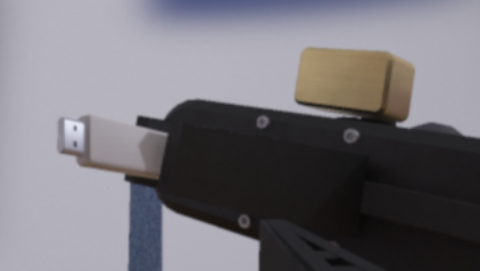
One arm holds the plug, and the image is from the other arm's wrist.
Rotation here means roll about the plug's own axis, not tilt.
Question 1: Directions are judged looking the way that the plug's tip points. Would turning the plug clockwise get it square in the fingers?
no
